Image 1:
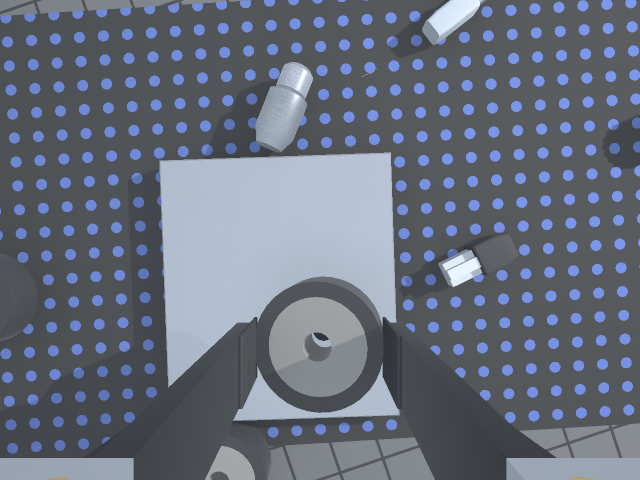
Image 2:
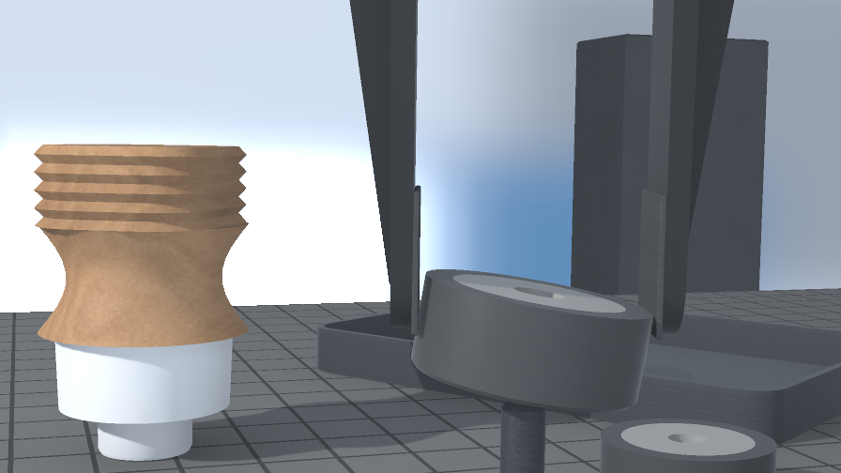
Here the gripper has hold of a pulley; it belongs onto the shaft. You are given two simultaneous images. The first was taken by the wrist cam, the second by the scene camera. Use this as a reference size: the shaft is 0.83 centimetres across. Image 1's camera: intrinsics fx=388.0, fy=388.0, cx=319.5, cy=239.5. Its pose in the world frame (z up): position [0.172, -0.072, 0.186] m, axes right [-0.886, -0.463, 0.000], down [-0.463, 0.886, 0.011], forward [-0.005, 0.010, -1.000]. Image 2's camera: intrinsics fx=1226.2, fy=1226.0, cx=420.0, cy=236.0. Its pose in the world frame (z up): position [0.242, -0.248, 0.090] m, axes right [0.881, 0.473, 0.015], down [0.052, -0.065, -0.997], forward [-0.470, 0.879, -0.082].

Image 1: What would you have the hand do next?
Tilt the pulley's back end 9 degrees right, pivoting on its leading end. Then guide it straight on.
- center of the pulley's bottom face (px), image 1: (324, 334)
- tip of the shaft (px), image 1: (323, 330)
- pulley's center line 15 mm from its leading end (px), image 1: (317, 345)
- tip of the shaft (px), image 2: (523, 403)
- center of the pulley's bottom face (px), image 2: (522, 381)
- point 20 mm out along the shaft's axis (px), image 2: (526, 296)
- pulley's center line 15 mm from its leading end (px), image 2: (537, 302)
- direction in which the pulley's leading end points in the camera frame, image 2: [-0.17, 0.98, 0.09]
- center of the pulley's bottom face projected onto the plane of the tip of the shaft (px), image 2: (522, 403)
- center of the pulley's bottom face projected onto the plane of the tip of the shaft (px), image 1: (324, 331)

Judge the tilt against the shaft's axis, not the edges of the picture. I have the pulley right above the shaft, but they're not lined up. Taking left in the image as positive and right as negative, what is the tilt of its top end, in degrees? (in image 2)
-9°
